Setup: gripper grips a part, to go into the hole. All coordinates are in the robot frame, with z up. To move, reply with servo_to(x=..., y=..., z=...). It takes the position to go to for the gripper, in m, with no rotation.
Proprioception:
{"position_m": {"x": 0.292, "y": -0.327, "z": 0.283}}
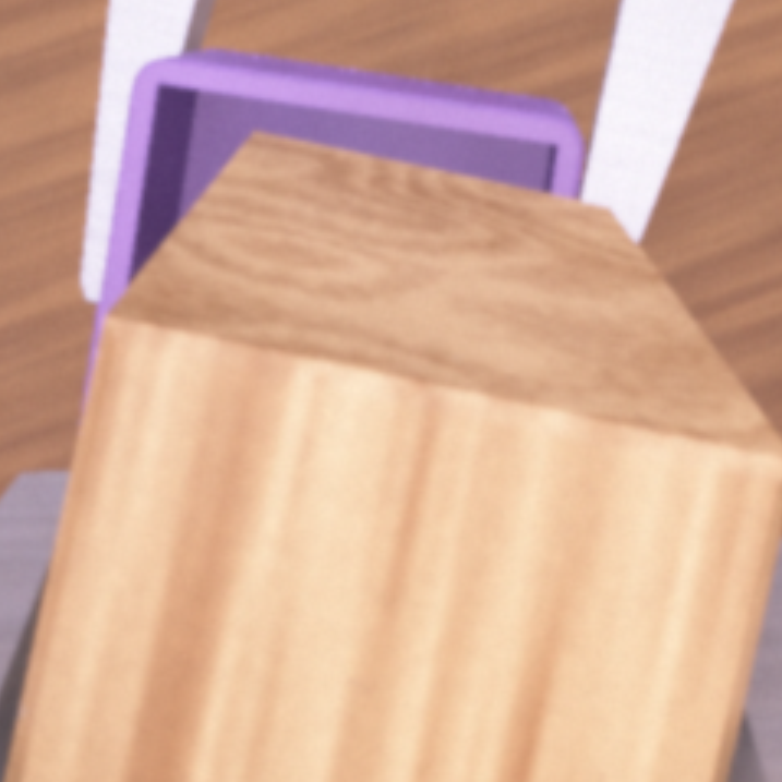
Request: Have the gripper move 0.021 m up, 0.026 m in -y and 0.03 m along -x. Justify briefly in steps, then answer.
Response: Now at {"x": 0.292, "y": -0.327, "z": 0.283}
Move by {"x": -0.030, "y": -0.026, "z": 0.021}
x: 0.292 - 0.030 = 0.262
y: -0.327 - 0.026 = -0.353
z: 0.283 + 0.021 = 0.304
Answer: servo_to(x=0.262, y=-0.353, z=0.304)
